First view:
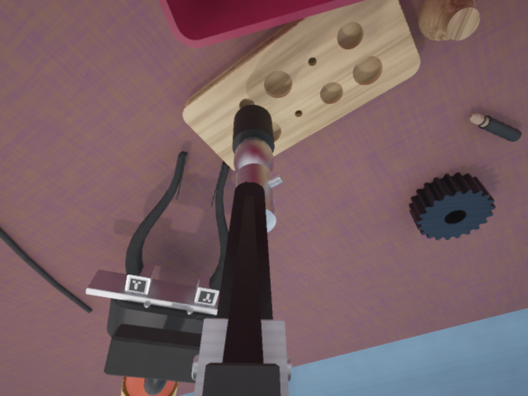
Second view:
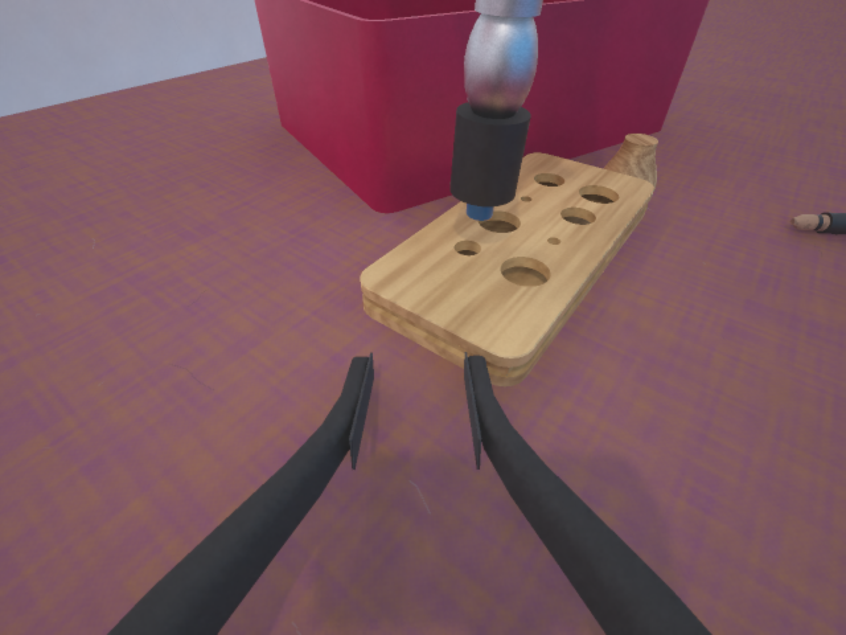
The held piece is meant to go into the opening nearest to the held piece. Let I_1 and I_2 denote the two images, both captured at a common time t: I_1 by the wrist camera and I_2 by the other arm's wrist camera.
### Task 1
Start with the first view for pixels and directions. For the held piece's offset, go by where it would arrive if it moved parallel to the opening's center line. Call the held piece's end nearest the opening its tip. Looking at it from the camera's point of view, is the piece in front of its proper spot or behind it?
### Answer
front

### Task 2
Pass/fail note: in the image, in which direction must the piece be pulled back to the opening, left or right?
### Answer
Left

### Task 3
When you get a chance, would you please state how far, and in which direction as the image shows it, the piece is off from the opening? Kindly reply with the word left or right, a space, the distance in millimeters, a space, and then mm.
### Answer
right 3.5 mm

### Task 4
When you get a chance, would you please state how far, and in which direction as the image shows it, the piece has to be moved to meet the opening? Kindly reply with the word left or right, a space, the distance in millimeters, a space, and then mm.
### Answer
left 3.5 mm

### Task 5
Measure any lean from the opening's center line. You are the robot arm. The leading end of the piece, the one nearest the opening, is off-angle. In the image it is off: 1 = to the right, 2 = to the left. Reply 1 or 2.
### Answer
2
